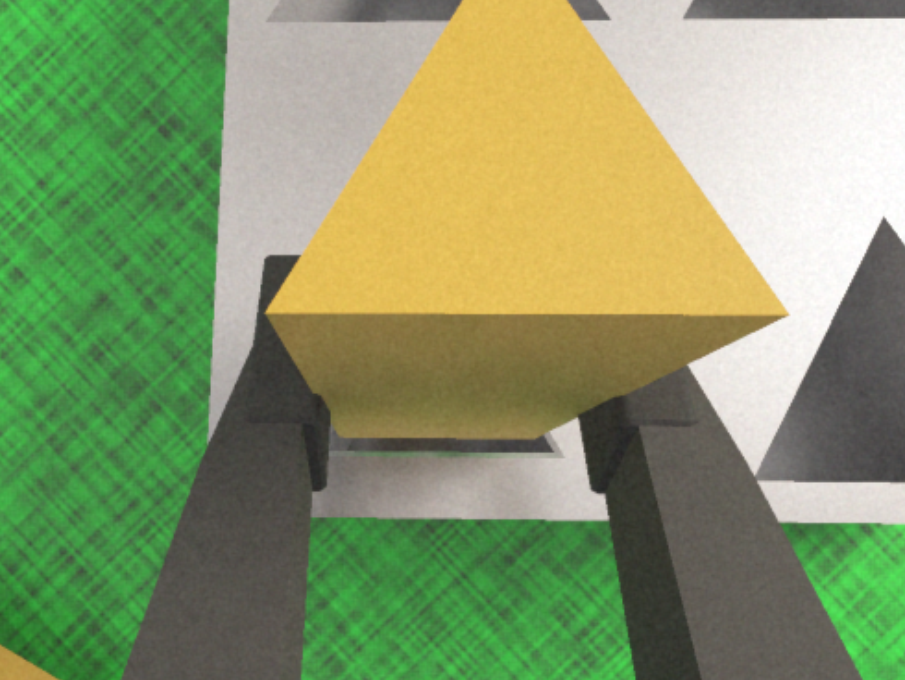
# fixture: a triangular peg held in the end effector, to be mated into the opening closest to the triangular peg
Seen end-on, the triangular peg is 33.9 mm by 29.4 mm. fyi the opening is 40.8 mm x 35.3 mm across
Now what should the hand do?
It's lined up and straight, so slide it straight in.
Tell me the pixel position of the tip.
[436, 382]
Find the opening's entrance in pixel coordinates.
[440, 386]
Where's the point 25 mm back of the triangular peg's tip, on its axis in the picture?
[447, 355]
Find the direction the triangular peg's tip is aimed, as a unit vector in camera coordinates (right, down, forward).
[0.03, 0.21, 0.98]
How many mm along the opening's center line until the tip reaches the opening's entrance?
Hard to tell from nearly end-on: about 0 to 15 mm. A side view would help.
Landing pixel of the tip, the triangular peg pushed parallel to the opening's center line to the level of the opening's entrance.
[434, 385]
